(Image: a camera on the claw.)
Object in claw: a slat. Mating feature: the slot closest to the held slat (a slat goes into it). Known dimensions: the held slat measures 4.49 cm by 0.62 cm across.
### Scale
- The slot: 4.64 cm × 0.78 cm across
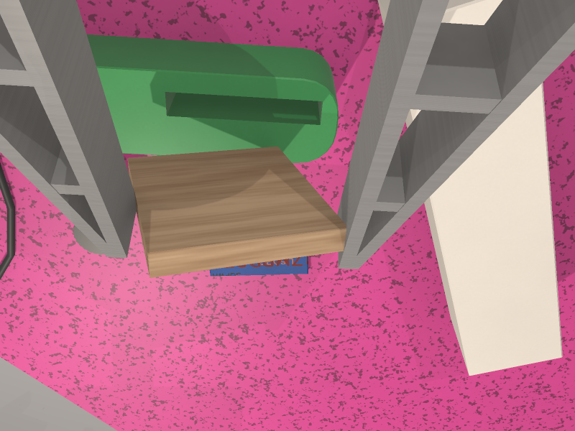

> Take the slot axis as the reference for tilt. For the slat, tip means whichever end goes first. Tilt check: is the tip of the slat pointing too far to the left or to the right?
left
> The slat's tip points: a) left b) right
a
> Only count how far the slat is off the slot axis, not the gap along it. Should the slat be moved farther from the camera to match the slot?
No
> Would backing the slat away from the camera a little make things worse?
Yes
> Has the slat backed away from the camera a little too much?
Yes
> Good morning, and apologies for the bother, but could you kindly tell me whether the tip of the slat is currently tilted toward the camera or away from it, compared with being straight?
Away
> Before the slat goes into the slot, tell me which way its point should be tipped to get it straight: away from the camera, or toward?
Toward
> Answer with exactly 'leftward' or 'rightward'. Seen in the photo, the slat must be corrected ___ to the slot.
rightward
